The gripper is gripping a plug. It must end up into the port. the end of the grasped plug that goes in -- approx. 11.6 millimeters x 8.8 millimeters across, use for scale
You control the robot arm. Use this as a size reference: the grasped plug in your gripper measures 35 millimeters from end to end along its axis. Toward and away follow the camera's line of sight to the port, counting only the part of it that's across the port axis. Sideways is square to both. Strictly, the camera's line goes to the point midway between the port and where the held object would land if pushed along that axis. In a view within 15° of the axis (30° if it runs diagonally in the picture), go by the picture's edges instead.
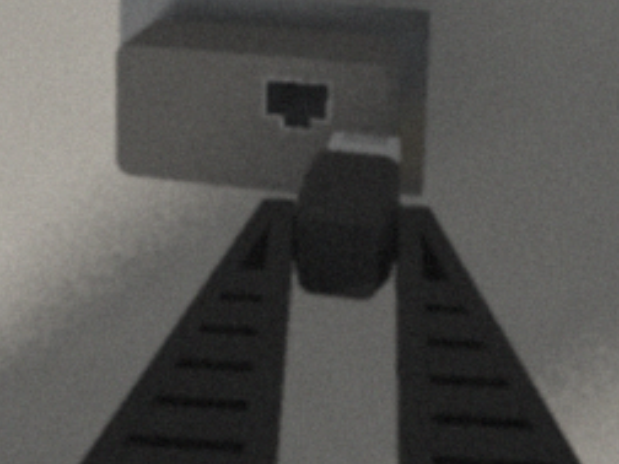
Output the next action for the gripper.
Shift the plug 15.1 mm left. Then push it straight in.
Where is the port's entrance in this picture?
(296, 99)
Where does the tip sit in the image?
(365, 152)
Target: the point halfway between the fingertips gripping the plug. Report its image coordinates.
(345, 219)
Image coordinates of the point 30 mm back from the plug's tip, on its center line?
(342, 242)
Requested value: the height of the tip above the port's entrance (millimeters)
8.5 mm
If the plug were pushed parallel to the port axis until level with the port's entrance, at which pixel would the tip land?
(371, 133)
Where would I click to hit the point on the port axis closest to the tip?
(287, 116)
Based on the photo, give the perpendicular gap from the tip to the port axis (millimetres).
15.1 mm
